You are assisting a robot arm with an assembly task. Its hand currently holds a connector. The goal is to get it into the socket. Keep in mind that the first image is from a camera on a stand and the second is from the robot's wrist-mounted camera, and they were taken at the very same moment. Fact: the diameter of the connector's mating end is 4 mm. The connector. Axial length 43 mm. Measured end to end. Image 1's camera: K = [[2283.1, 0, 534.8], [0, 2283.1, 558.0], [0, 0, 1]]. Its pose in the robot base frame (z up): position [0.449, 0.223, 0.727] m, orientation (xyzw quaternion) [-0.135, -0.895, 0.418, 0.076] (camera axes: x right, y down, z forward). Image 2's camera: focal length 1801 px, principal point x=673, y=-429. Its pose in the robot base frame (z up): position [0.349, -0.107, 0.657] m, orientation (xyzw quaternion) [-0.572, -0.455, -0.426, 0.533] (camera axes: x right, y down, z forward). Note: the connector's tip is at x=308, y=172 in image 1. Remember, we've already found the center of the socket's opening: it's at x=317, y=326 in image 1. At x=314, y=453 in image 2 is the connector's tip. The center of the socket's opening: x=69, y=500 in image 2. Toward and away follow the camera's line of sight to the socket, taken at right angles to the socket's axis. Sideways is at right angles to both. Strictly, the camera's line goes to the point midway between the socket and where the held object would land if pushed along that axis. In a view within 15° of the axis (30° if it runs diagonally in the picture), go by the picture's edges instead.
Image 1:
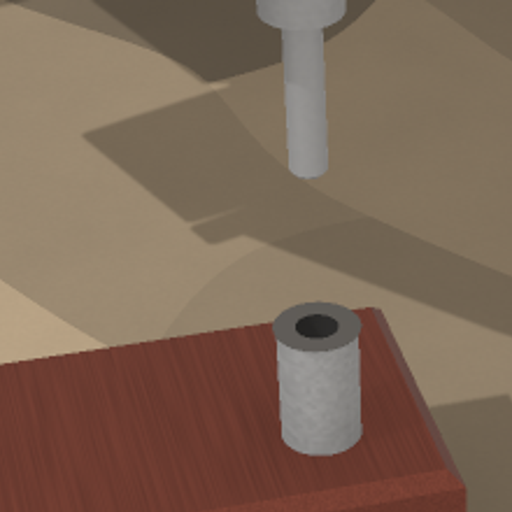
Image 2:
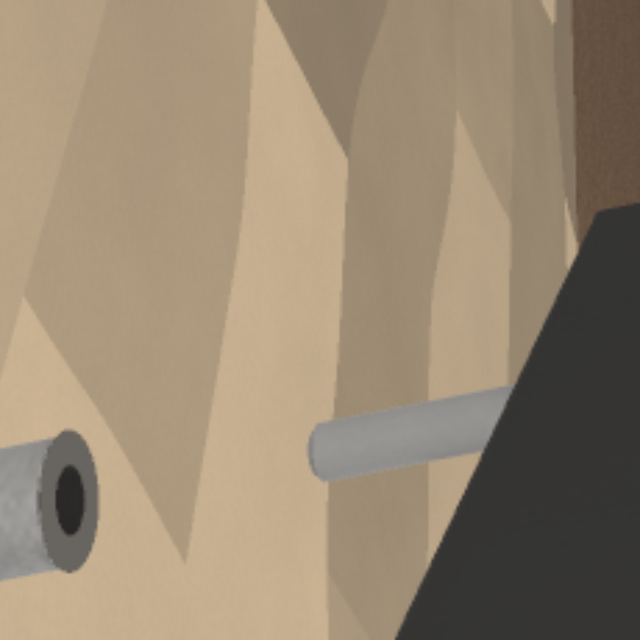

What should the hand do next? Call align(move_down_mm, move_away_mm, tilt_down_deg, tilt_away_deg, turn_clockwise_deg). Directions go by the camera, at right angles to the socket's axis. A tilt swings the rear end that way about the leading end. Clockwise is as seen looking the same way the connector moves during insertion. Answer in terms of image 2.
align(-0.1, 0.0, 0, 0, 0)
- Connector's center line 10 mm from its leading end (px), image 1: x=304, y=84
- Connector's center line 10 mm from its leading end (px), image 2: x=446, y=427
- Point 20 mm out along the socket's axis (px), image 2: x=329, y=448
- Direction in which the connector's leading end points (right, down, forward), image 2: [-0.97, 0.22, 0.07]
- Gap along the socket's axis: 18.8 mm
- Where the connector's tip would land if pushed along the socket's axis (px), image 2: x=69, y=502
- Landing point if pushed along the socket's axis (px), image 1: x=315, y=326
